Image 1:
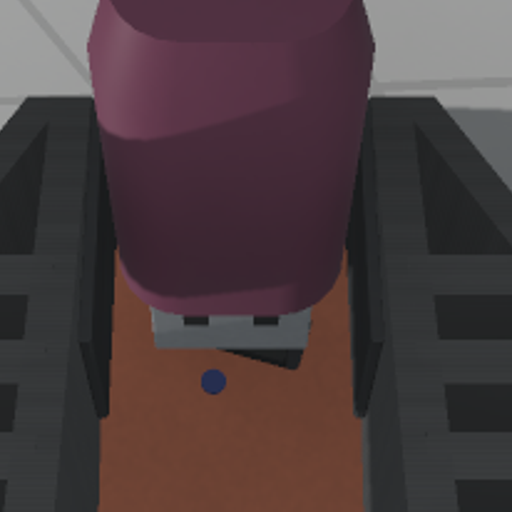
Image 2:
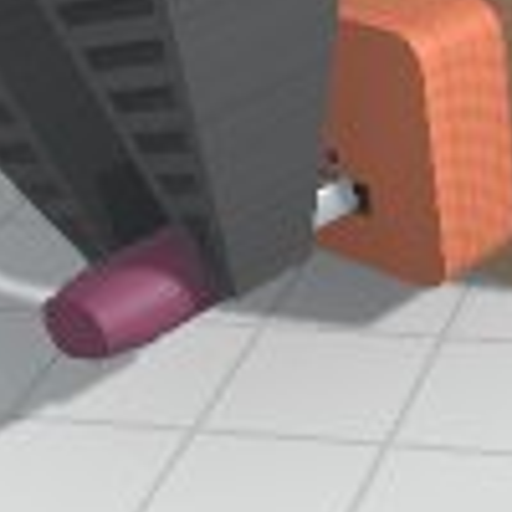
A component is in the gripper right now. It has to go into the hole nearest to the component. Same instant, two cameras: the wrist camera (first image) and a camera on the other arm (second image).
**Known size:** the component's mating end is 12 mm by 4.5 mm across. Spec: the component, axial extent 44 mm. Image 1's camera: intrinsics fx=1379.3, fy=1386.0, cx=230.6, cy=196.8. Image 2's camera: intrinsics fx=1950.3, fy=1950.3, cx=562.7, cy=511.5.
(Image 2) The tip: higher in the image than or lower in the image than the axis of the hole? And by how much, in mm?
higher, 0.8 mm
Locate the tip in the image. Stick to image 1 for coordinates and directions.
(231, 323)
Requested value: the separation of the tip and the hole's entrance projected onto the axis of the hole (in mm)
2.1 mm
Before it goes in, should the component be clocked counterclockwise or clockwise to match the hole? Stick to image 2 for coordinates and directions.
clockwise
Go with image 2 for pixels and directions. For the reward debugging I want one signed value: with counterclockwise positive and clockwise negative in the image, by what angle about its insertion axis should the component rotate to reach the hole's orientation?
-17°
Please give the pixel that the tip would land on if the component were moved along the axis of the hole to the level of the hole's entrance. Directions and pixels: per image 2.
(336, 185)
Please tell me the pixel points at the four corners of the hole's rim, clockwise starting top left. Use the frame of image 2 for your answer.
(304, 164), (368, 186), (372, 218), (309, 195)
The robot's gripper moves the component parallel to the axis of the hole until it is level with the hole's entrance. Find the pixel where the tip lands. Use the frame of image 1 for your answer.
(231, 334)
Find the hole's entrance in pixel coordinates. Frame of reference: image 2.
(338, 191)
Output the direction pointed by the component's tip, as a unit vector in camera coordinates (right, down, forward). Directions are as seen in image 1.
[0.00, 0.49, 0.87]
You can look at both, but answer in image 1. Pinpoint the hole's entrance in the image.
(232, 324)
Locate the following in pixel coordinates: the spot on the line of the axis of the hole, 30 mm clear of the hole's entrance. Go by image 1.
(232, 127)
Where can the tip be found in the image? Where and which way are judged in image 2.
(326, 191)
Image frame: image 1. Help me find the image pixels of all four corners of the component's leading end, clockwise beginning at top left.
(156, 297), (305, 297), (307, 349), (155, 349)
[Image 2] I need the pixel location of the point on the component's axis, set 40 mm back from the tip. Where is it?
(98, 317)
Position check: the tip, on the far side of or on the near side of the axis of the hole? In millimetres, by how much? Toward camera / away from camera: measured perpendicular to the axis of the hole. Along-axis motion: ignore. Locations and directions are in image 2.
near side, 0.3 mm
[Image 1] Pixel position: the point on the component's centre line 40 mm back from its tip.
(231, 22)
